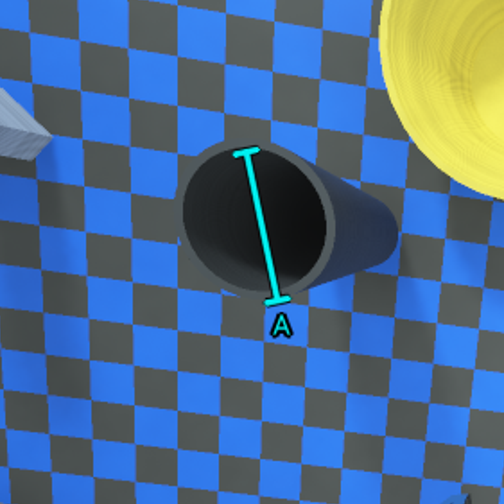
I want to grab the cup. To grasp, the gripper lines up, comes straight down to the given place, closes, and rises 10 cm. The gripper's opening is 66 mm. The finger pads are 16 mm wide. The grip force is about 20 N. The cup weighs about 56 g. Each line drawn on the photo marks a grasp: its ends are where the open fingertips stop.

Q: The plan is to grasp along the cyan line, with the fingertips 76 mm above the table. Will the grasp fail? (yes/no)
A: no
